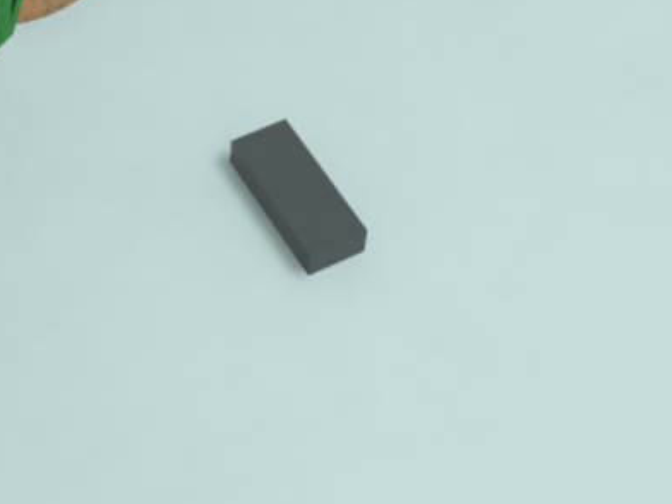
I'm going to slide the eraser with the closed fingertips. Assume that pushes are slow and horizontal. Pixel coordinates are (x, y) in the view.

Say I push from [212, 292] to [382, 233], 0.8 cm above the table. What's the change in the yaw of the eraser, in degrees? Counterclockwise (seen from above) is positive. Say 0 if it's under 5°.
46
